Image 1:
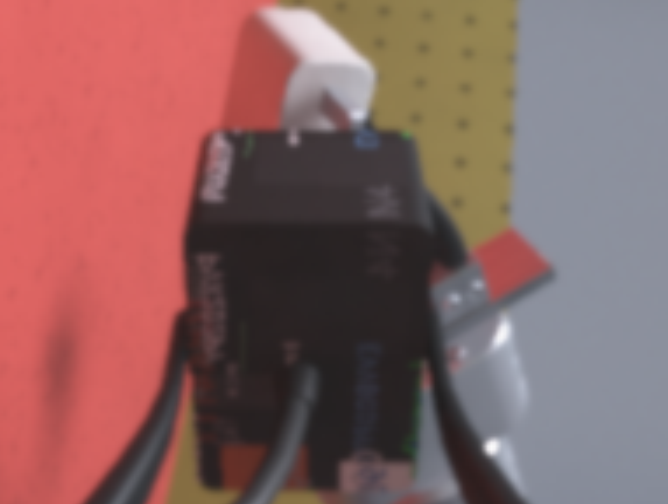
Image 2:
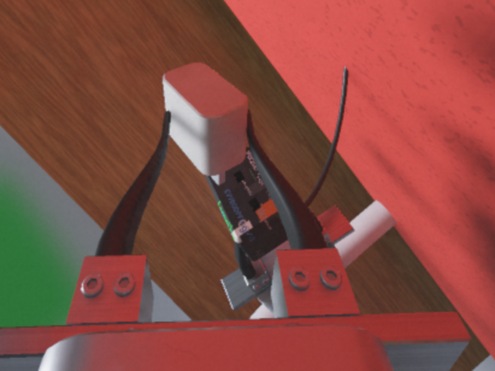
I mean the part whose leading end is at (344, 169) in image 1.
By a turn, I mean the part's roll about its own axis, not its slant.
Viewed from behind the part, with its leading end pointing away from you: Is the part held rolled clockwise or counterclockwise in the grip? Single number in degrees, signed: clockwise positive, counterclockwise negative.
-32
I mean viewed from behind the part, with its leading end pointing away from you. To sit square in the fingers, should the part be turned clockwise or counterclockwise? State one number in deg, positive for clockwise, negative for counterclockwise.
32
